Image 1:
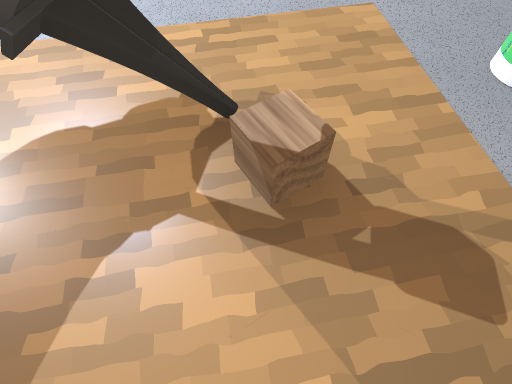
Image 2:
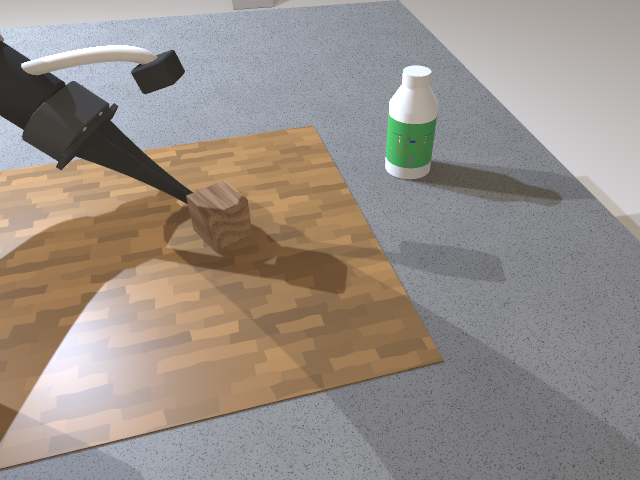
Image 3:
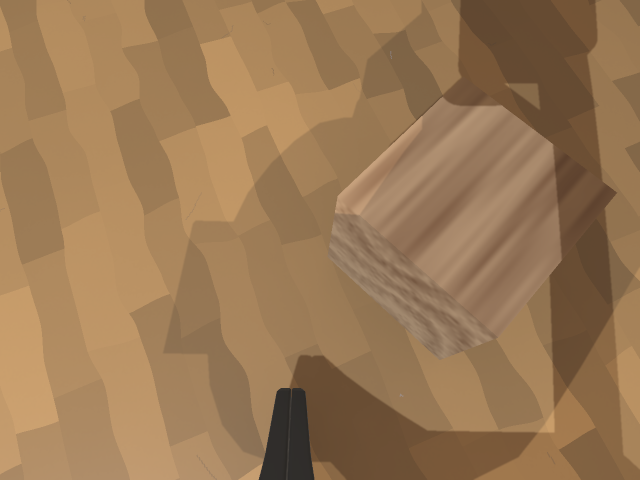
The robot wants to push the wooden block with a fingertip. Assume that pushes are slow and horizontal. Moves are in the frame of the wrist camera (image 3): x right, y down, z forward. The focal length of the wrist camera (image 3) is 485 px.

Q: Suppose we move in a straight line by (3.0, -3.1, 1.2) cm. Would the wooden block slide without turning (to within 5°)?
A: Yes

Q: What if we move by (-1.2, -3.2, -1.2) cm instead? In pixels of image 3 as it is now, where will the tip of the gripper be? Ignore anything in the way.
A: (236, 281)

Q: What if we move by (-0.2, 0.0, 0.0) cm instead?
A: (283, 401)

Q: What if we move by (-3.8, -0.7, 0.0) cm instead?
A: (145, 372)

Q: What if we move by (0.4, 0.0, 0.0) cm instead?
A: (308, 401)
